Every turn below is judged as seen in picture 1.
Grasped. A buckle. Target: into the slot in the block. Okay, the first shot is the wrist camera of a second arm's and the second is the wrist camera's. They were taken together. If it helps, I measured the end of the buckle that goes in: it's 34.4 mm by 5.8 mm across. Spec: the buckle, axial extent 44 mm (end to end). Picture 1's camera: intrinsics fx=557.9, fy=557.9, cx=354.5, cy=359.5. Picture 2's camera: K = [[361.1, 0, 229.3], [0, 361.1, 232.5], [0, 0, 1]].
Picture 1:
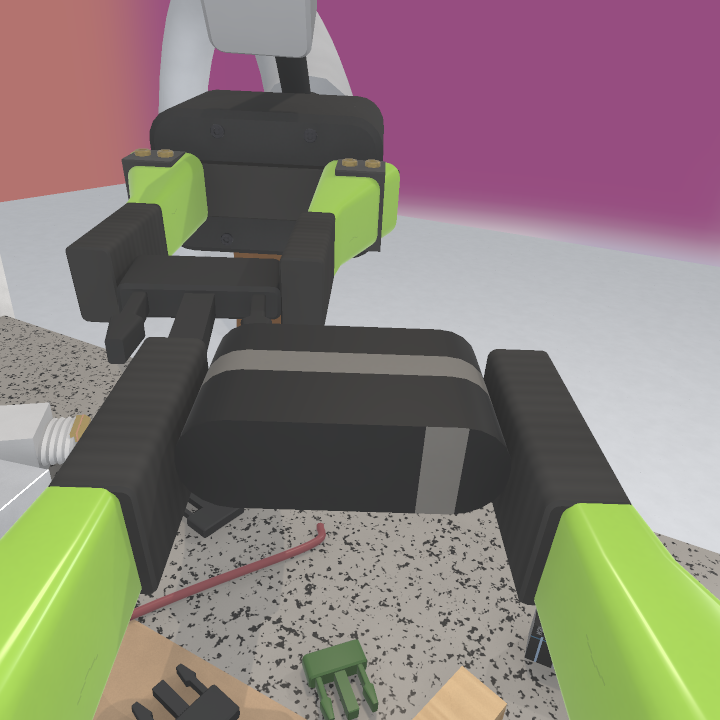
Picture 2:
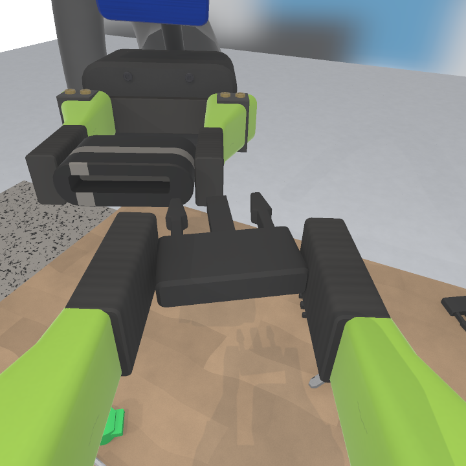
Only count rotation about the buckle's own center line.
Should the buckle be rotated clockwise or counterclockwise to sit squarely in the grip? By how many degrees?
2° counterclockwise
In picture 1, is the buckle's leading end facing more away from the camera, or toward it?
Toward
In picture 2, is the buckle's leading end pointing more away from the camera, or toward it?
Away
